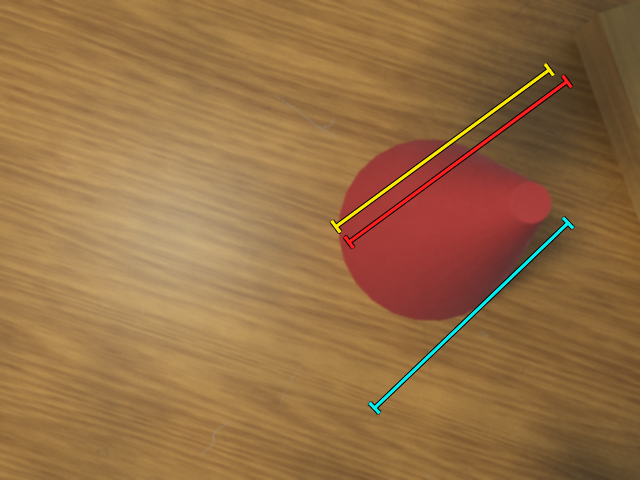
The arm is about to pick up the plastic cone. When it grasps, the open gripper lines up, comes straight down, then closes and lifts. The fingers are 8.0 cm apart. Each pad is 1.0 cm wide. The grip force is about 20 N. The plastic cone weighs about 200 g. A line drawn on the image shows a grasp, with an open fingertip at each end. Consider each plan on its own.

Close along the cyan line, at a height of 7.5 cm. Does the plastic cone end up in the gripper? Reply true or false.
false

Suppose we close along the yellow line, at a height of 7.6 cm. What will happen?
The fingers miss it, and close on air.
